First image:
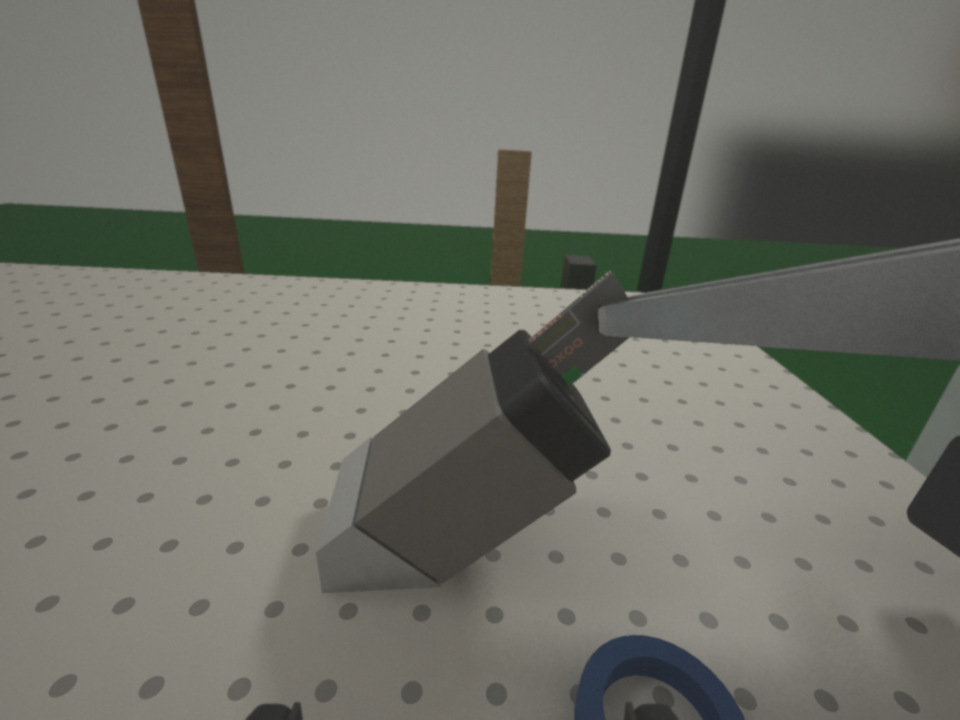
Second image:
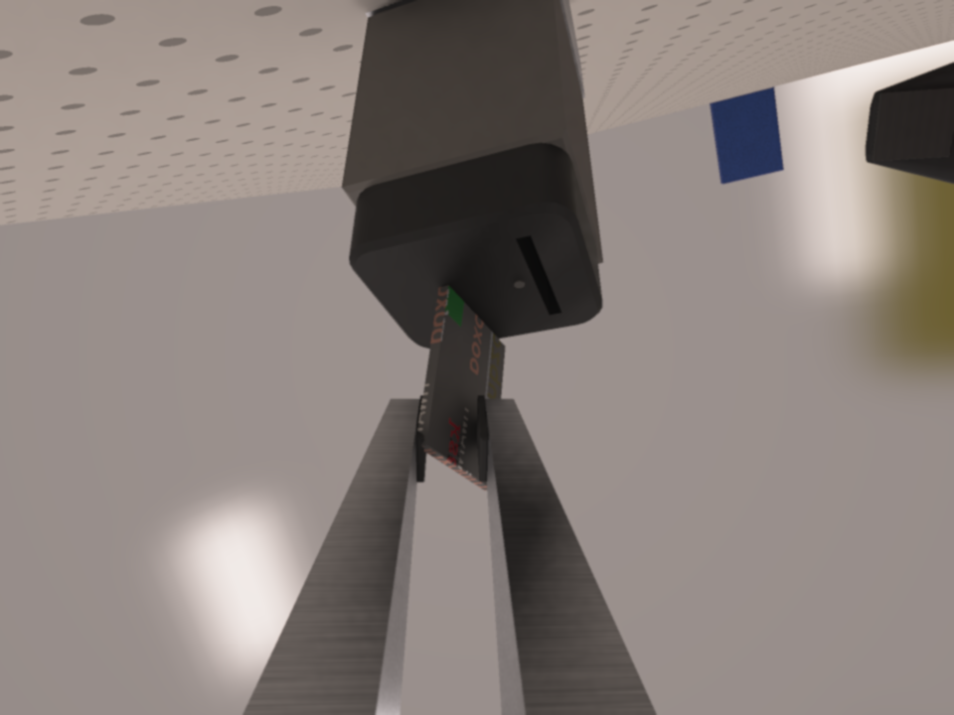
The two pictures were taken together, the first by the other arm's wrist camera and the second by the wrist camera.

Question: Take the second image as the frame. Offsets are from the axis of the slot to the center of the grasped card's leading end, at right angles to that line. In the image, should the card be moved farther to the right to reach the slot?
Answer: Yes
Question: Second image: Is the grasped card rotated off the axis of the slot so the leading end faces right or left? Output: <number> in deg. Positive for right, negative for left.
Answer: +5
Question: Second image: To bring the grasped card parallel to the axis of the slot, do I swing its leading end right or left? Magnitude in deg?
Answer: left, 5°
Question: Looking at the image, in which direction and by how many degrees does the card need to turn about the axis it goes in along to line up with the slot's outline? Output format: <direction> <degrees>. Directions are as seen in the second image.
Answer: clockwise 10
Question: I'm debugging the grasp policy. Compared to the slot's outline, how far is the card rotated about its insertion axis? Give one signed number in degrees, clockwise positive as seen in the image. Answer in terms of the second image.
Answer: -10°
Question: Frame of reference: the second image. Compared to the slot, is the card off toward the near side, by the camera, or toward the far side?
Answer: Toward the far side, 11.8 mm.
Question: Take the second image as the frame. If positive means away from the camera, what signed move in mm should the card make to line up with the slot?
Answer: -11.8 mm
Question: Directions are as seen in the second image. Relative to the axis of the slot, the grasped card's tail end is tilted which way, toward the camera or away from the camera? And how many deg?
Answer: away, 1°
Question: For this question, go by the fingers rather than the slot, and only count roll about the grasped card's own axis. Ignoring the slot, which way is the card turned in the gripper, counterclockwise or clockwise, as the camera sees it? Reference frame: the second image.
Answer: It's turned counterclockwise in the gripper.
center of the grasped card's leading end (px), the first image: [549, 364]
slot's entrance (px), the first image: [575, 405]
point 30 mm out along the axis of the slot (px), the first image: [660, 344]
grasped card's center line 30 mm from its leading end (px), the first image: [623, 302]
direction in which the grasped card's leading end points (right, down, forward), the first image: [-0.75, 0.64, 0.13]
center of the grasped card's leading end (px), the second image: [474, 318]
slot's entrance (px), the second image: [540, 278]
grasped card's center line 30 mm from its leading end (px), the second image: [458, 459]
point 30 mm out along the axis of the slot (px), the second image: [549, 427]
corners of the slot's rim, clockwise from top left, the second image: [515, 238], [530, 235], [562, 312], [549, 315]
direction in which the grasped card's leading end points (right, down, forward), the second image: [0.09, -0.87, 0.49]
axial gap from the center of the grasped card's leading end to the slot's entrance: 0.5 mm
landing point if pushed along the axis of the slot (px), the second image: [474, 316]
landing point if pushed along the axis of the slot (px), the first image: [548, 365]
